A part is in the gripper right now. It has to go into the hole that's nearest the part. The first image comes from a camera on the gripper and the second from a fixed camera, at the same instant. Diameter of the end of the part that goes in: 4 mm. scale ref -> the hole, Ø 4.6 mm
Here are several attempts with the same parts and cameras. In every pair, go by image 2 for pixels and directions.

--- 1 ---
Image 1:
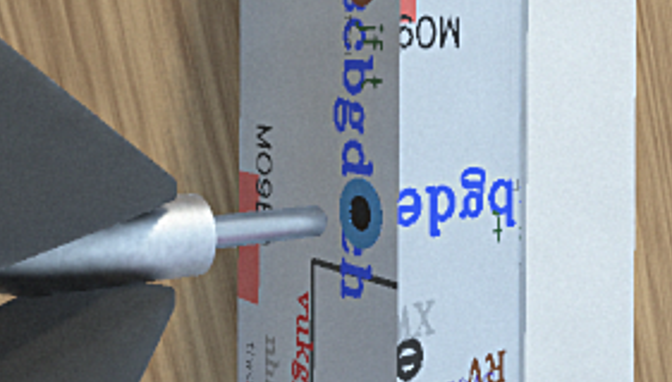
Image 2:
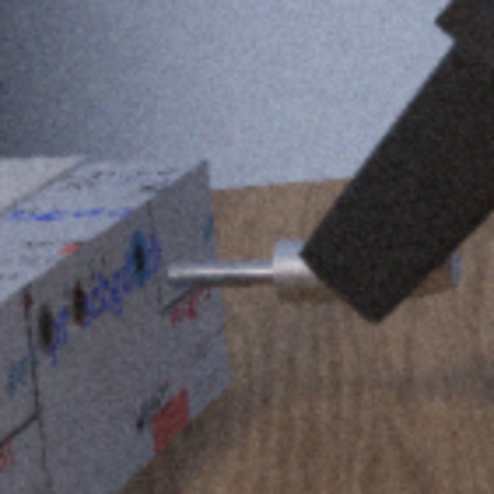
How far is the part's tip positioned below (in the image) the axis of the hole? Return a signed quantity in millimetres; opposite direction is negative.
+2.8
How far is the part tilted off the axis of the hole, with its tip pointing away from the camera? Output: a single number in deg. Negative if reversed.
0
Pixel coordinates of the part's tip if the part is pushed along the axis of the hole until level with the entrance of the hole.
(143, 276)

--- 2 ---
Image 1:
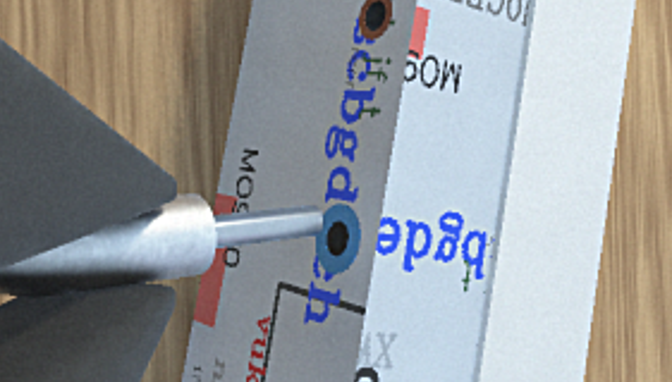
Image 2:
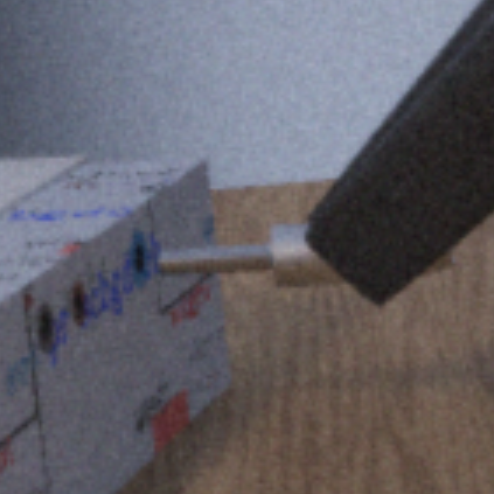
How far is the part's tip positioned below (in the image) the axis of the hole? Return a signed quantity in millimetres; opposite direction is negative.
+0.9
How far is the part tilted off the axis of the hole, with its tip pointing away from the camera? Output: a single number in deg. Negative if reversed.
-12
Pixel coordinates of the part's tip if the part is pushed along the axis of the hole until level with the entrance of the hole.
(135, 264)

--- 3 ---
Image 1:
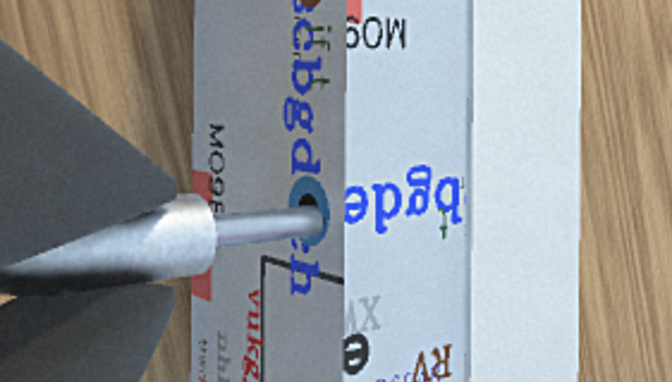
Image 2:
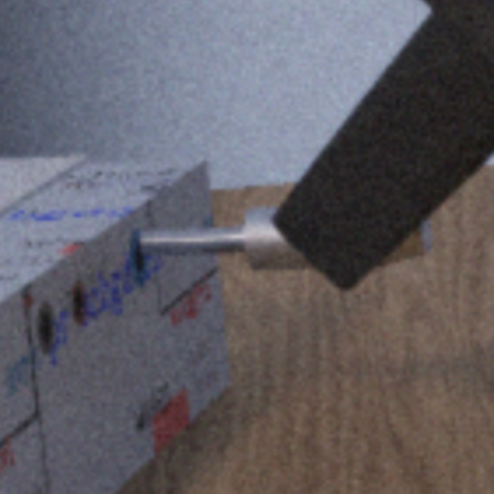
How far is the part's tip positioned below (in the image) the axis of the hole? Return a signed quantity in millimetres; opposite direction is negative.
-2.3
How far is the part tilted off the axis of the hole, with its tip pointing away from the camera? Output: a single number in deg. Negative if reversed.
0
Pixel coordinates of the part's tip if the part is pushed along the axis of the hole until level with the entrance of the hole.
(139, 243)

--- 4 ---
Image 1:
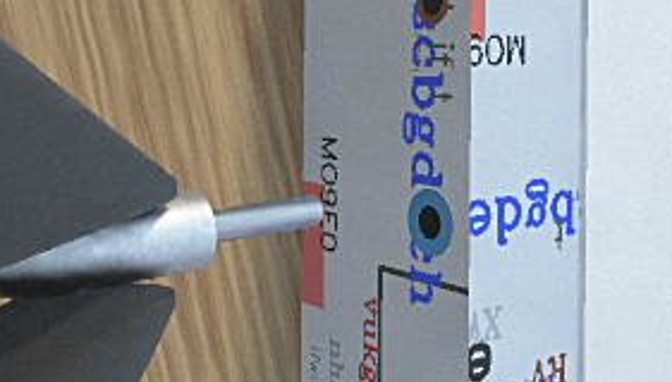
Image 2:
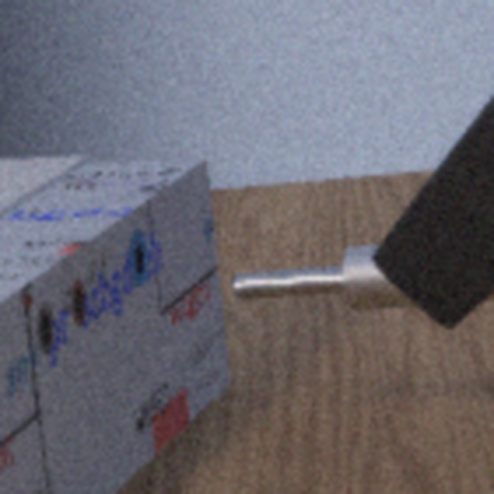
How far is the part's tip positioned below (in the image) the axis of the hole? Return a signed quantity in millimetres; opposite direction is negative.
+4.8
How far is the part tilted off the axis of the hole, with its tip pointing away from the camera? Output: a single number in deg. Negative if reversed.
-2
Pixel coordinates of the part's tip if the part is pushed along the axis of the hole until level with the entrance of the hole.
(137, 290)

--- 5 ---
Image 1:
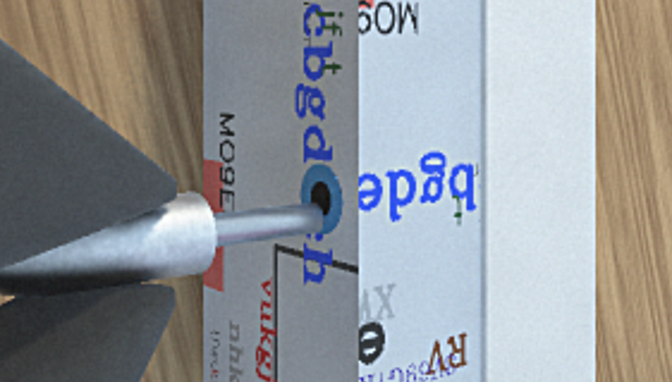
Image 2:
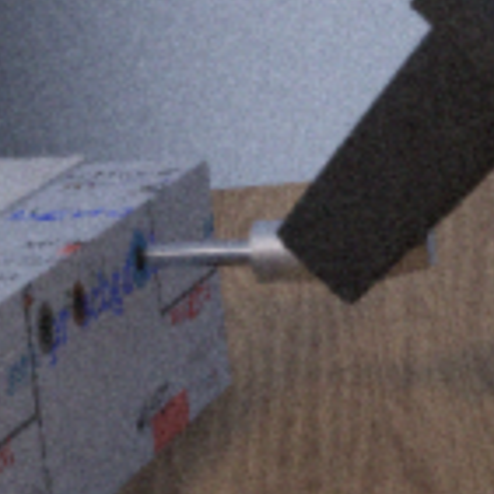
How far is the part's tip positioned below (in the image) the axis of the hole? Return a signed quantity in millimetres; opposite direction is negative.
-0.4
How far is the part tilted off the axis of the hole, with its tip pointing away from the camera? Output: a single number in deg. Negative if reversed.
0
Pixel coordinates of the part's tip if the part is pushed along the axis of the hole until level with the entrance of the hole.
(143, 256)

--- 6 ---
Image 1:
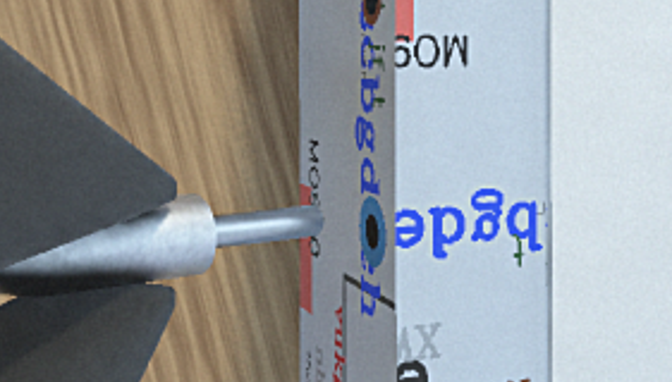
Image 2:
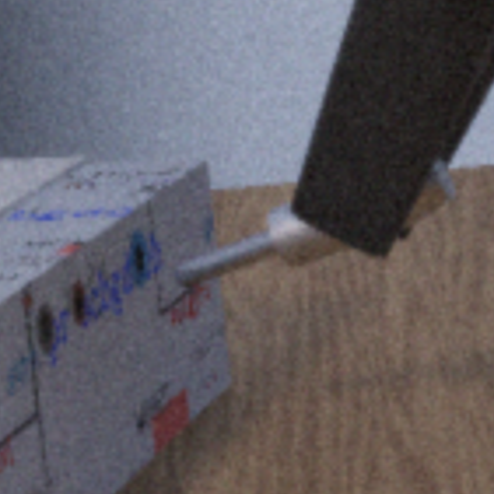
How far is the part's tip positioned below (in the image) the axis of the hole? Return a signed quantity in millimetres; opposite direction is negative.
+3.0
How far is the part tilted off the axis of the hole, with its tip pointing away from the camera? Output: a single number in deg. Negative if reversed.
+5
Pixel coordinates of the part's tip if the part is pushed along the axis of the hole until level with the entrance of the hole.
(138, 278)
